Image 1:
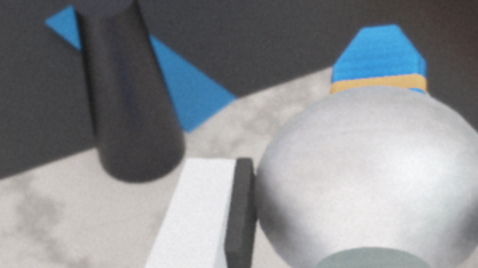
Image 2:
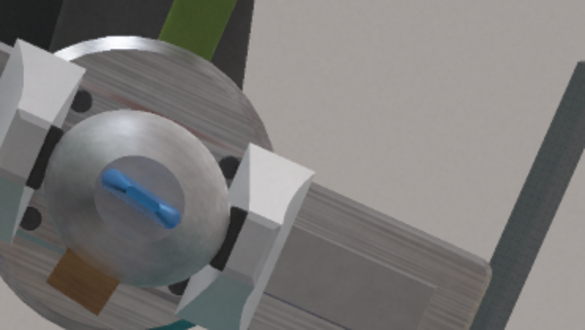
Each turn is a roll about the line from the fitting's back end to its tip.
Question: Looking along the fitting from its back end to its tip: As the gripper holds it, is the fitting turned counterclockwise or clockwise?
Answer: Counterclockwise
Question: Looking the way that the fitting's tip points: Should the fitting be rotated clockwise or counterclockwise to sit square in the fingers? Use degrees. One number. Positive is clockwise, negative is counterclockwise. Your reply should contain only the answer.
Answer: 10
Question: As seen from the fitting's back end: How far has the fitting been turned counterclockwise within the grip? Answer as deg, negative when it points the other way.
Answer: 10
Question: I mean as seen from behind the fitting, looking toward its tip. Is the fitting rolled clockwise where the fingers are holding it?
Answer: No
